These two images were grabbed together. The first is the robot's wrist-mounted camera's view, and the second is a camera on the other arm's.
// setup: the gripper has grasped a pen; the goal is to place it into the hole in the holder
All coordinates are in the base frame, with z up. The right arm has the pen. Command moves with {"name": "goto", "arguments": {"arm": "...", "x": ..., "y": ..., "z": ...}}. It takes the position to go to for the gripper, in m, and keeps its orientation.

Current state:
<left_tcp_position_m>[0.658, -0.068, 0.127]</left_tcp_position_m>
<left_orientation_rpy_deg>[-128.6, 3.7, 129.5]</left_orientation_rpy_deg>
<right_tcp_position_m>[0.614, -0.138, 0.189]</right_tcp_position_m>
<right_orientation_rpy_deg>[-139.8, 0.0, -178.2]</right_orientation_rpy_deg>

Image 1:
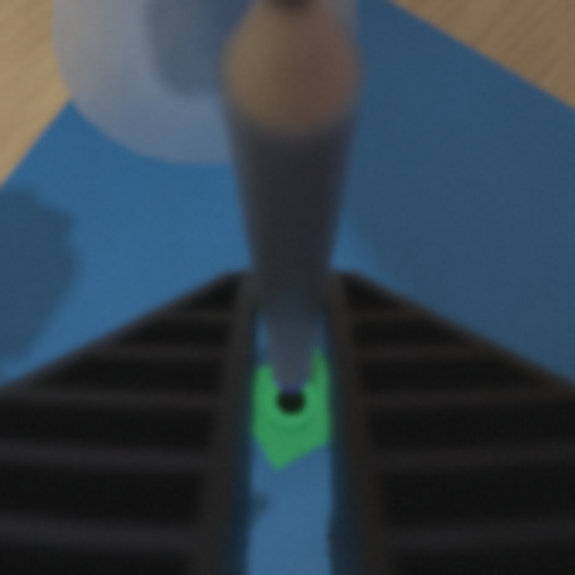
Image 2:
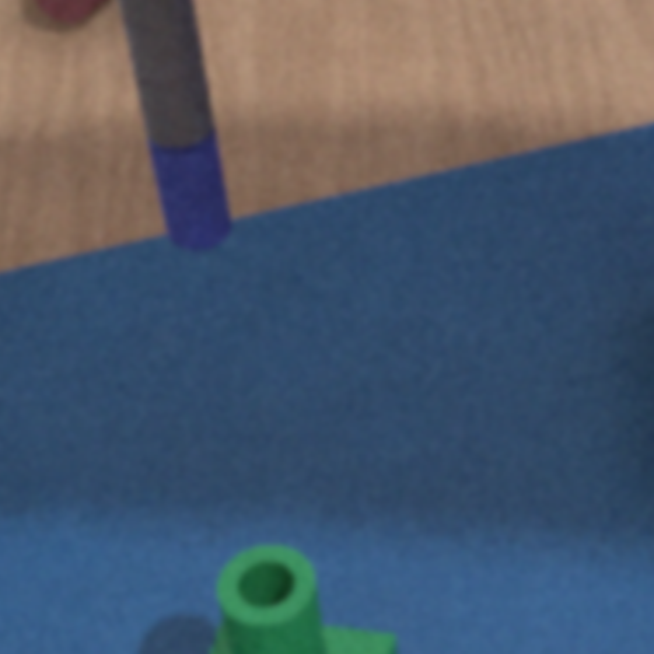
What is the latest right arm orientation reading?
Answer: [-139.8, 0.0, -178.2]
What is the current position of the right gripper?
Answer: [0.614, -0.138, 0.189]
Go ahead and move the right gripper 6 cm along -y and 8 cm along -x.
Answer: {"name": "goto", "arguments": {"arm": "right", "x": 0.534, "y": -0.198, "z": 0.189}}
